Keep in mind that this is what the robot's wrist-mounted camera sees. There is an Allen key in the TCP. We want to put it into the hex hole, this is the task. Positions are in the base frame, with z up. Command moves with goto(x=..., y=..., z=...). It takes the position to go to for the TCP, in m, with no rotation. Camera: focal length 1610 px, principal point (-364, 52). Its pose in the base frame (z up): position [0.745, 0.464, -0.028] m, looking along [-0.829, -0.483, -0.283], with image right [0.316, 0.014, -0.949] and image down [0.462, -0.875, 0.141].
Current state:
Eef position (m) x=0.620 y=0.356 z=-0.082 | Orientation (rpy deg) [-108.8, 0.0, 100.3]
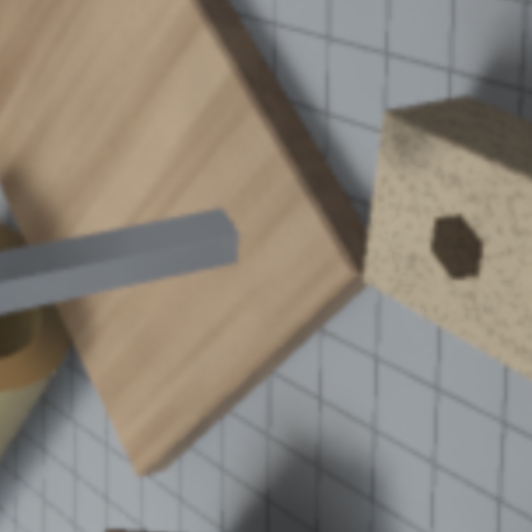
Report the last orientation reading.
[-108.8, 0.0, 100.3]

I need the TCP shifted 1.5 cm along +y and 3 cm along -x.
goto(x=0.590, y=0.371, z=-0.082)
